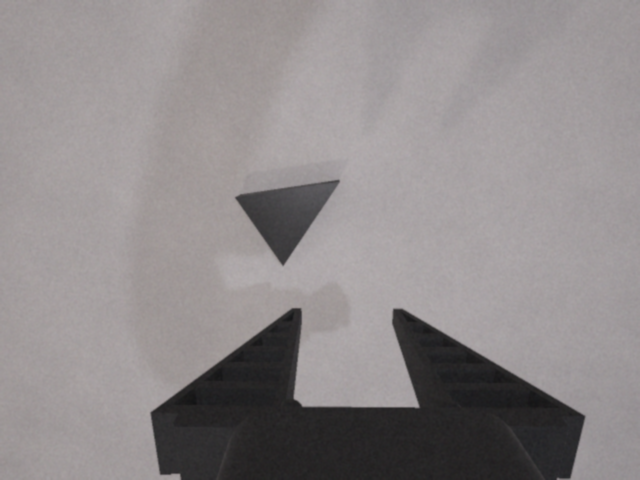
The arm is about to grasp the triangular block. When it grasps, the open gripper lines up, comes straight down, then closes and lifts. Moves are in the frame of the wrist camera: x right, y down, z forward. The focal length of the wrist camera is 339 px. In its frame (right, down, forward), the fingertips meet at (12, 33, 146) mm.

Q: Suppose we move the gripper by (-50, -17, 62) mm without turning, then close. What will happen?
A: The fingers miss it, and close on air.

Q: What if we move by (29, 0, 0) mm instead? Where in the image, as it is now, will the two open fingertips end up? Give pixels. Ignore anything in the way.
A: (370, 315) and (460, 316)

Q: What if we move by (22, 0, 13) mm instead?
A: (349, 309) and (432, 309)

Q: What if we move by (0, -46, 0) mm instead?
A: (300, 209) and (391, 209)

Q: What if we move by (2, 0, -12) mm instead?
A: (306, 322) and (404, 323)

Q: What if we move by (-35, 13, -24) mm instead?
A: (201, 366) and (308, 366)

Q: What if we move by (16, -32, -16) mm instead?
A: (341, 241) and (443, 241)

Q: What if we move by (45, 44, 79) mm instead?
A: (376, 354) and (435, 355)

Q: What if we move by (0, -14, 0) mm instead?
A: (301, 282) and (392, 282)
